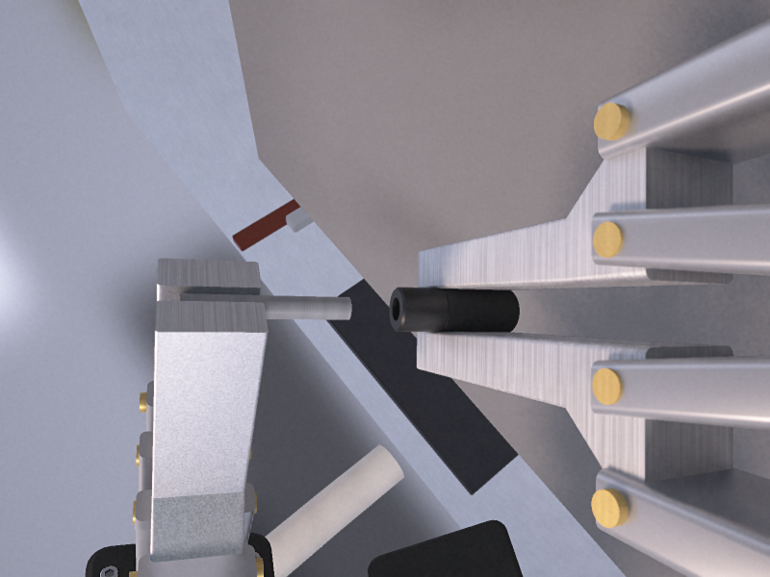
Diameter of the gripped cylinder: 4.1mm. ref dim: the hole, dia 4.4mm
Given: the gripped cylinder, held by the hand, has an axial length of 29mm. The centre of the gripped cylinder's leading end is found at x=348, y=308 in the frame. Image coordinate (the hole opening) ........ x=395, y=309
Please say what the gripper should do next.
It's lined up and straight, so slide it straight in.
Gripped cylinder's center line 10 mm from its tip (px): x=294, y=307
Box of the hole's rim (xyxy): [392, 297, 399, 320]
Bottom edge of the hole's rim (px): x=395, y=321
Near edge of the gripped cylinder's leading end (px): x=351, y=308
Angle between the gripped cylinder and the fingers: 90°
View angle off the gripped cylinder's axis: 75°
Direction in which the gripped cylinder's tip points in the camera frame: [0.95, 0.03, 0.33]
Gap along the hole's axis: 9.1 mm
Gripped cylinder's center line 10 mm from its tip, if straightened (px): x=294, y=307
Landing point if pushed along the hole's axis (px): x=395, y=309
